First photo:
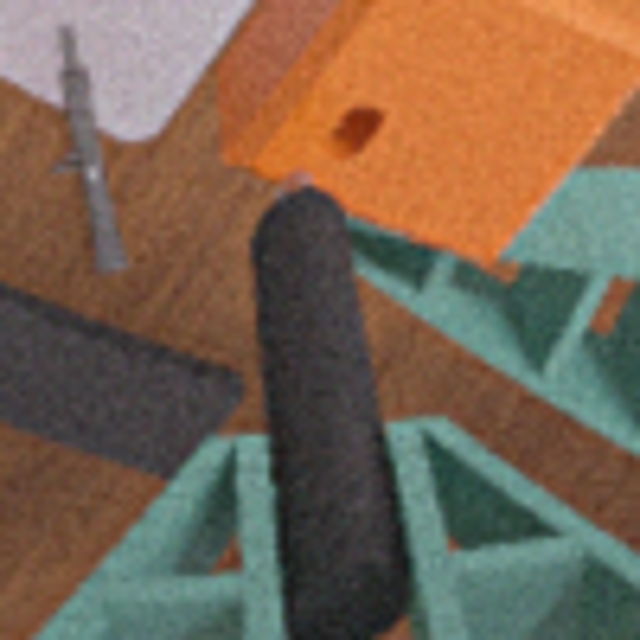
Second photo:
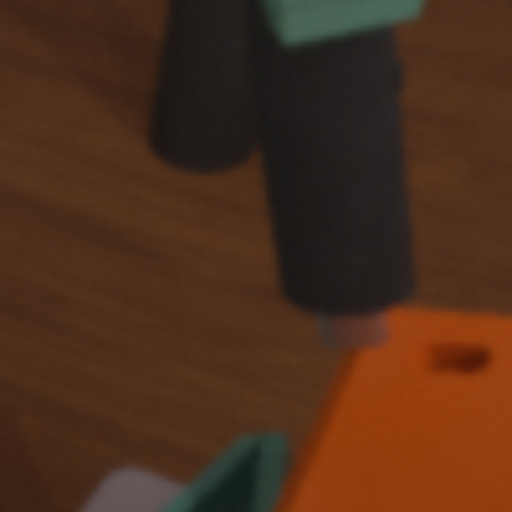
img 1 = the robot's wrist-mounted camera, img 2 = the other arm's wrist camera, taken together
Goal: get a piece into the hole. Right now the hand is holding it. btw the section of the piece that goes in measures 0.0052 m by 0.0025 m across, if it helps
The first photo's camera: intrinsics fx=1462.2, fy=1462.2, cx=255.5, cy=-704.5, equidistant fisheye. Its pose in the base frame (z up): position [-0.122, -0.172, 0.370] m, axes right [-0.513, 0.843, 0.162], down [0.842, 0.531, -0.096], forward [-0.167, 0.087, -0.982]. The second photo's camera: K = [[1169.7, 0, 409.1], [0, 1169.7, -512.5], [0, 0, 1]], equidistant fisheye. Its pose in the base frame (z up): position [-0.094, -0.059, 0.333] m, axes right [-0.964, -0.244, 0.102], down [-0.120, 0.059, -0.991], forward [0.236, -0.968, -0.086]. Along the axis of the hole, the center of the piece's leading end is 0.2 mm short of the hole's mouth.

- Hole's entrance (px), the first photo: (353, 132)
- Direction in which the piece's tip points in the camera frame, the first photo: [-0.05, -0.04, 1.00]
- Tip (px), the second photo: (354, 338)
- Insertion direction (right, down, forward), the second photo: [0.07, 1.00, 0.02]
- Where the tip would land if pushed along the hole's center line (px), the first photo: (292, 192)
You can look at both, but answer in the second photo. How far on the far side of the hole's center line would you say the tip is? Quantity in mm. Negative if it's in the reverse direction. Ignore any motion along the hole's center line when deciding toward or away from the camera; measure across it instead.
+3.2
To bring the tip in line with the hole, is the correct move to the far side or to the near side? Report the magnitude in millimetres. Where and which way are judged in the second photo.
Near side, 3.2 mm
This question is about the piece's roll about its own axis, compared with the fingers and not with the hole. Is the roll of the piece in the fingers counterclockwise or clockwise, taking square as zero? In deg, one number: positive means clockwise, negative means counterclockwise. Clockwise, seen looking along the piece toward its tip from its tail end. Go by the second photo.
+23
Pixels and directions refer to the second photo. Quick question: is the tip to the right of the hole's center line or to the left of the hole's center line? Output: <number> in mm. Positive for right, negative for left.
-6.9
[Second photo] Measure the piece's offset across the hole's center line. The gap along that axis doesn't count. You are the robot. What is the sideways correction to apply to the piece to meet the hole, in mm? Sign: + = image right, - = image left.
+6.9 mm
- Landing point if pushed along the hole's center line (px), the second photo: (354, 339)
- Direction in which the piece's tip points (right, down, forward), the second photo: [0.06, 1.00, 0.02]
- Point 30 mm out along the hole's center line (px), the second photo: (422, 17)
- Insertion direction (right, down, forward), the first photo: [-0.04, -0.05, 1.00]
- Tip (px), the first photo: (292, 193)
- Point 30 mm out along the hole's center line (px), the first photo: (402, 395)
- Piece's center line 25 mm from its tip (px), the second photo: (322, 68)
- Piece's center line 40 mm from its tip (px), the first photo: (342, 572)
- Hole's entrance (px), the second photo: (451, 357)
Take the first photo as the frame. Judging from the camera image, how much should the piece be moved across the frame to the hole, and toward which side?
5.4 mm toward the right
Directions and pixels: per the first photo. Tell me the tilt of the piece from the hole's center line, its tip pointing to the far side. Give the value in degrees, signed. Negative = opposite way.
0
